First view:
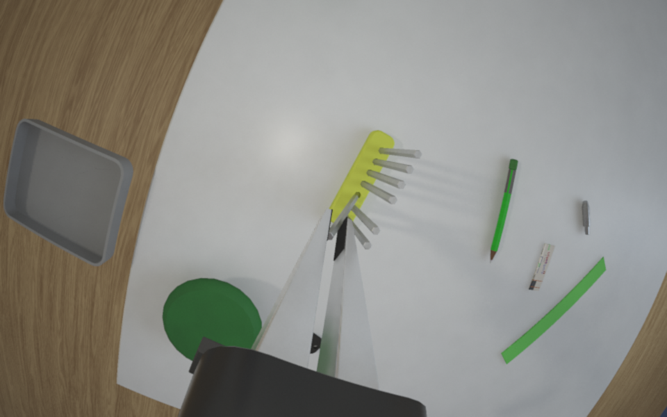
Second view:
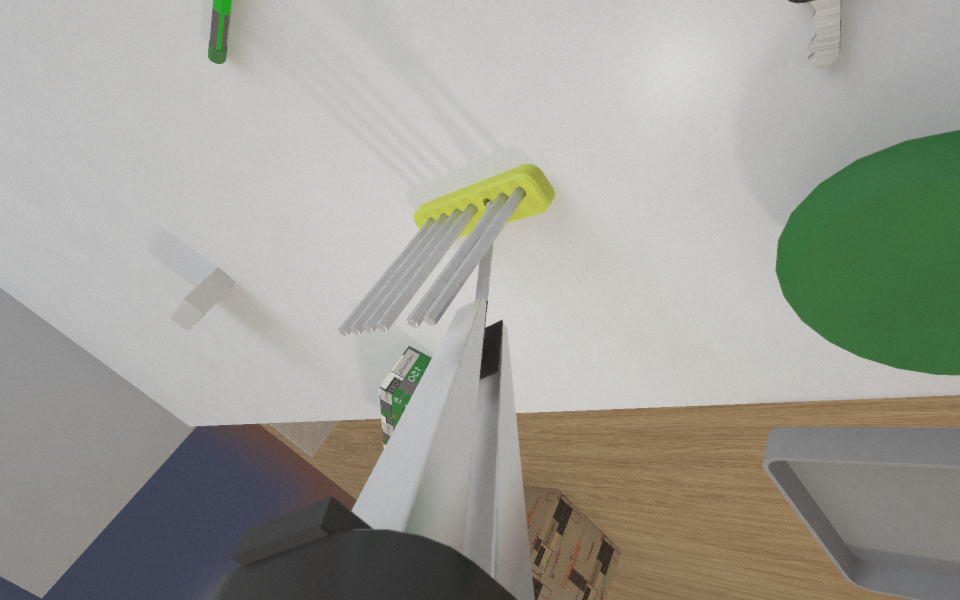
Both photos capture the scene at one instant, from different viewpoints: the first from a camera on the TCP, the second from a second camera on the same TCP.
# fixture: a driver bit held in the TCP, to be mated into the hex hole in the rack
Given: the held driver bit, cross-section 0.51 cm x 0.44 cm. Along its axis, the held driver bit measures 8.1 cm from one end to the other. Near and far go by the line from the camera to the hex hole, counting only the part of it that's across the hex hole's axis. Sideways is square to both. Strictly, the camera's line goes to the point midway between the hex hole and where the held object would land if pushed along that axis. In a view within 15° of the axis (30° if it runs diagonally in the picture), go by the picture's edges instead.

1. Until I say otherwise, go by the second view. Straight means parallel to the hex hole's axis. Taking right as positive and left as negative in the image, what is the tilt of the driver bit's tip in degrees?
-20.8°
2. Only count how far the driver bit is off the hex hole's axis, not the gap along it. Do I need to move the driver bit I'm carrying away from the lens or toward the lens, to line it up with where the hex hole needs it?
I need to move it away from the lens.
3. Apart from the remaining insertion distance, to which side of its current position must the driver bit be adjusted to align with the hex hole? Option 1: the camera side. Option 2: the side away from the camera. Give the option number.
2
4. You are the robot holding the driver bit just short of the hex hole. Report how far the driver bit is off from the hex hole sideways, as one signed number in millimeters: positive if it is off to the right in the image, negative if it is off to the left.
+2 mm
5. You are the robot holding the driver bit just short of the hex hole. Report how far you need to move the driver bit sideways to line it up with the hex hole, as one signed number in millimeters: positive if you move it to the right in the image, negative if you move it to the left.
-2 mm
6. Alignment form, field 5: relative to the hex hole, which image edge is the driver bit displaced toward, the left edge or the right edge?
Right edge
